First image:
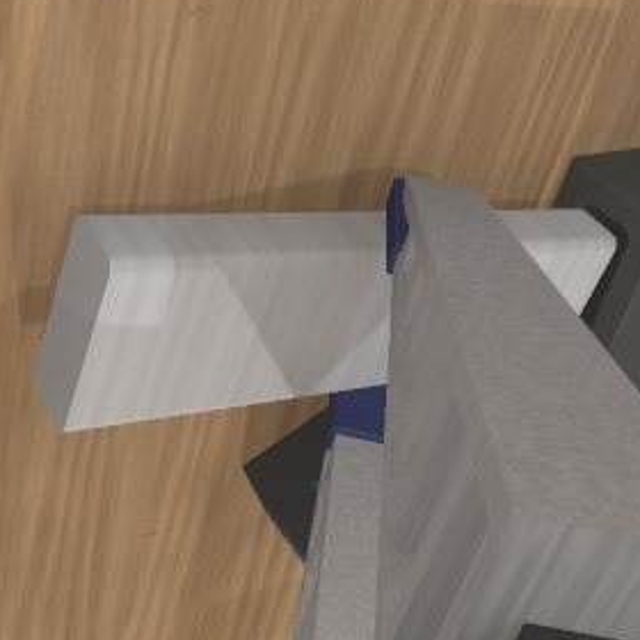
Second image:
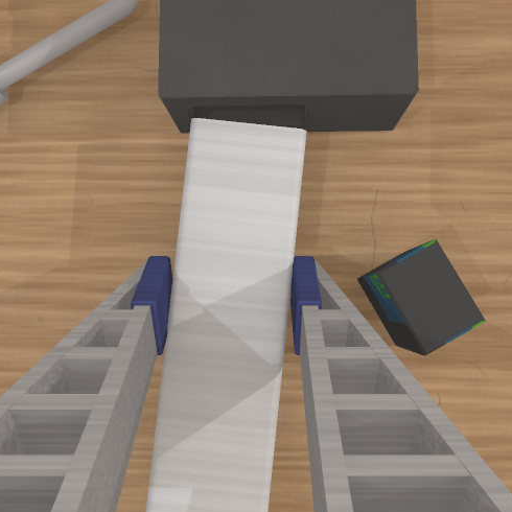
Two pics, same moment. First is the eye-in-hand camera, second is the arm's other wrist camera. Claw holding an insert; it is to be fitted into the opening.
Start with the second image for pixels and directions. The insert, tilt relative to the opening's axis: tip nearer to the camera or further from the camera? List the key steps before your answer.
If it were straight, the insert would be seen about 70° from end-on
It's seen about 72° from end-on
Its back end leans 72 - 70 = 2° further from the camera, so its tip points nearer to the camera
So: Nearer
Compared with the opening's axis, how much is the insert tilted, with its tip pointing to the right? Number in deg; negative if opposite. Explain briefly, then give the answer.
Tip at (249, 131)
50 mm back along its center line: (228, 324)
If it were straight, that would be at (248, 326)
The difference has a component of 20.7 px to the left
At about 3.99 px/mm, that's 20.7 / 3.99 = 5.2 mm
Its back end leans asin(5.2 / 50) = 6° that way, so its tip points to the right
So: +6
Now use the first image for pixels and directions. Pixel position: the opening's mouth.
(578, 280)
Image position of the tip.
(564, 285)
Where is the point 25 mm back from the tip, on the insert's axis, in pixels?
(470, 293)
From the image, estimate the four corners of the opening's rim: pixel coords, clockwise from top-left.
(582, 198), (630, 234), (574, 360), (532, 322)
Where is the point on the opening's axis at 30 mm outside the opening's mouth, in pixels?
(464, 307)
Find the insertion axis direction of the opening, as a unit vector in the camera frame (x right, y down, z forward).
[0.78, -0.12, 0.62]
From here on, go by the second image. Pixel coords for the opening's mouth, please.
(248, 116)
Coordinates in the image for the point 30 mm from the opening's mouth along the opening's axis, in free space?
(248, 230)
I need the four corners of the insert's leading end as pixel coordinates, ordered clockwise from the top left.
(189, 117), (307, 129), (303, 143), (196, 132)
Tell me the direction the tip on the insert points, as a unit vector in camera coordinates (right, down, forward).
[0.11, -0.99, 0.05]
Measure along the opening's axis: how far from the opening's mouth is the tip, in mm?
4.0 mm
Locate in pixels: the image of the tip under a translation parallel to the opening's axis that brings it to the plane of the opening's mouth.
(249, 116)
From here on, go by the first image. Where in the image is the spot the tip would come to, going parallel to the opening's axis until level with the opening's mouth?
(578, 282)
